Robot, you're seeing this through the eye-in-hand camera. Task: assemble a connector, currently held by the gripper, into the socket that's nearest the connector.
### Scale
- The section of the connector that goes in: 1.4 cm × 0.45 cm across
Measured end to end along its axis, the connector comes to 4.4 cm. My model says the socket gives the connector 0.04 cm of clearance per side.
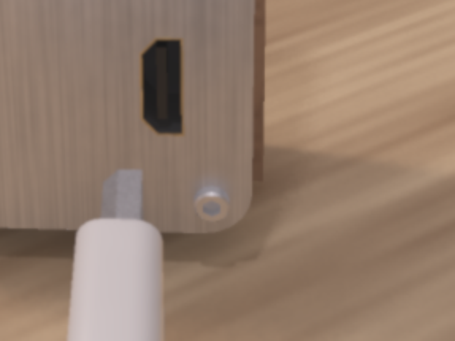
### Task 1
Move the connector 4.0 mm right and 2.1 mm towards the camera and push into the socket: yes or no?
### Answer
No. Swing the connector's tail end 7 degrees towards the camera, pivoting on its tip. Then make that move, and push it straight in.
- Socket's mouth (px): [161, 87]
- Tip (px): [124, 212]
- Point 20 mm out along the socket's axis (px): [159, 189]
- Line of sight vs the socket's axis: 35 degrees
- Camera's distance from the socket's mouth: 17.0 cm
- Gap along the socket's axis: 21.8 mm
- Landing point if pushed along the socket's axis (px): [131, 98]
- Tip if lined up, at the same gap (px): [159, 199]
